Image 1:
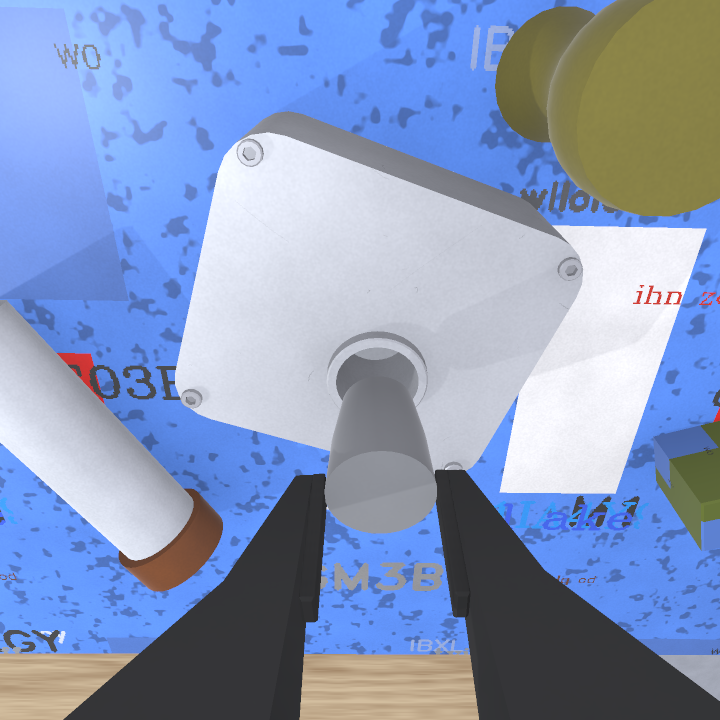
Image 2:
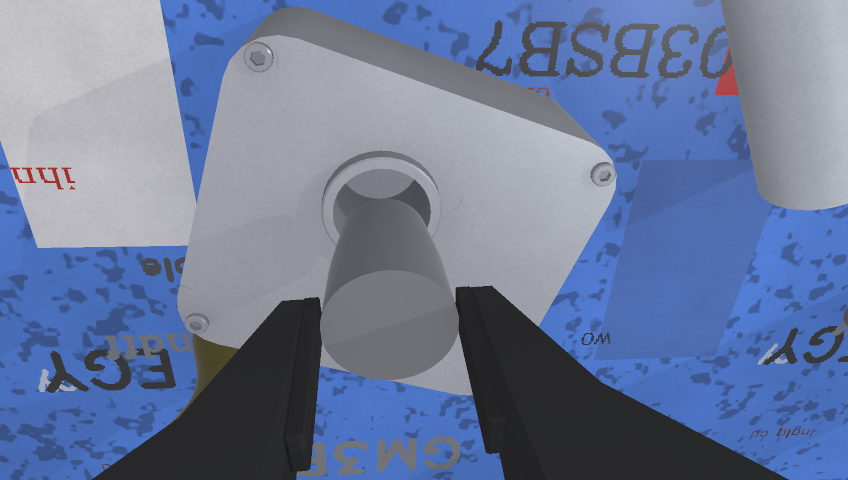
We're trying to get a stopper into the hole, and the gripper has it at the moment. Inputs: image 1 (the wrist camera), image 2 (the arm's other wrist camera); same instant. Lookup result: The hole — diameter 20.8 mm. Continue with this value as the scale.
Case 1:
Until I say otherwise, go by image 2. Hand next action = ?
It's lined up and straight, so push it straight in.
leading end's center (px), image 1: (377, 406)
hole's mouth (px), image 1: (377, 383)
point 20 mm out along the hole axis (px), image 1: (379, 433)
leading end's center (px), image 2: (384, 236)
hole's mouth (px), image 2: (382, 214)
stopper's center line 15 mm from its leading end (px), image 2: (387, 279)
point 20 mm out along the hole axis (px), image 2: (385, 264)
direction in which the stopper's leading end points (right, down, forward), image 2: [-0.09, -0.50, 0.86]
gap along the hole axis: 9.8 mm
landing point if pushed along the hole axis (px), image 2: (382, 213)
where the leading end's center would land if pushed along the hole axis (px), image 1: (376, 383)
